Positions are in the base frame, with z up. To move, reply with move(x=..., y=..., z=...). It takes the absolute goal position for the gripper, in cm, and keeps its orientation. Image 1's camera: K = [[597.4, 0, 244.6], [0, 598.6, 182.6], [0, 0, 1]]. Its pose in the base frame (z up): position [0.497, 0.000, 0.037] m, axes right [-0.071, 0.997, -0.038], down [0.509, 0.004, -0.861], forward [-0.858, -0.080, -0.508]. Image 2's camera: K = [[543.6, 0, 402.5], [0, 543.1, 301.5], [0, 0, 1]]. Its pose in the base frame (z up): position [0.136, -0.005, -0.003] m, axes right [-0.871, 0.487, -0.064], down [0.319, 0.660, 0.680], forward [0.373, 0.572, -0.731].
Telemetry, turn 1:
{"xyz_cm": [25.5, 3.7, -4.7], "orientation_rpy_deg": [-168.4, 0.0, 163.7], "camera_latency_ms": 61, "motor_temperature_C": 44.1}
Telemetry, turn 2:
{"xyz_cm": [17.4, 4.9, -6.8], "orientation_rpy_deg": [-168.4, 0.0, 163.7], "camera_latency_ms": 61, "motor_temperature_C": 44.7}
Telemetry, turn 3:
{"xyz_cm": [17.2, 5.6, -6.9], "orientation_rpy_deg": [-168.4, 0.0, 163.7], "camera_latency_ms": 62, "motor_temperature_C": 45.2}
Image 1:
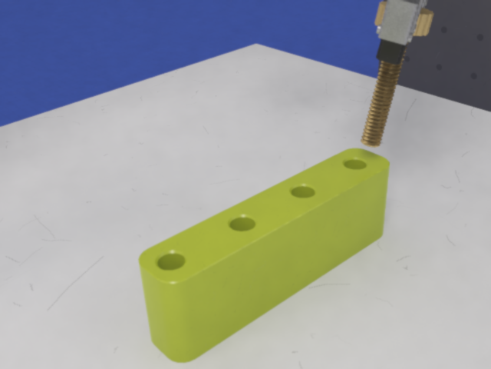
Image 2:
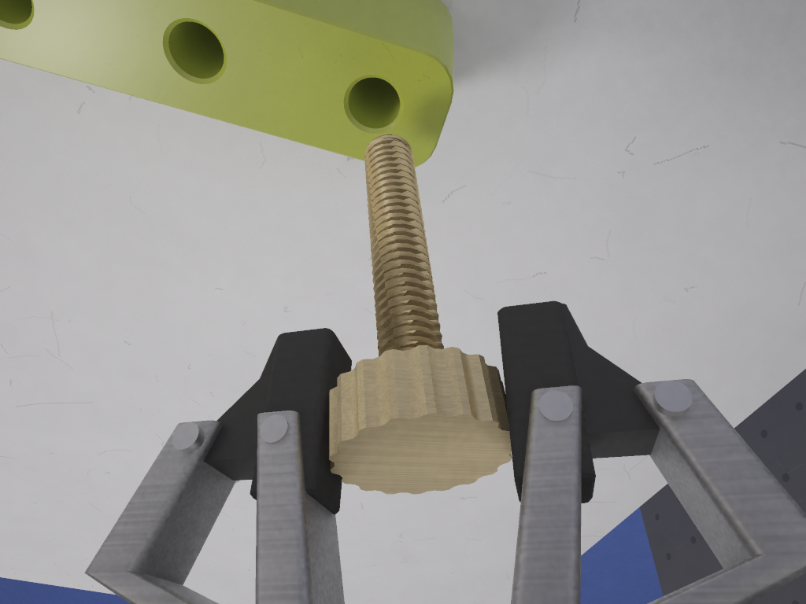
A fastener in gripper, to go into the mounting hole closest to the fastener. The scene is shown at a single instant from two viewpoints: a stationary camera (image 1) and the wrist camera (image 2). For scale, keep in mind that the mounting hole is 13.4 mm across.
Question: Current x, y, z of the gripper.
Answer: [17.2, 5.6, -6.9]

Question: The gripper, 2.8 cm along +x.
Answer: move(x=20.0, y=5.6, z=-6.9)
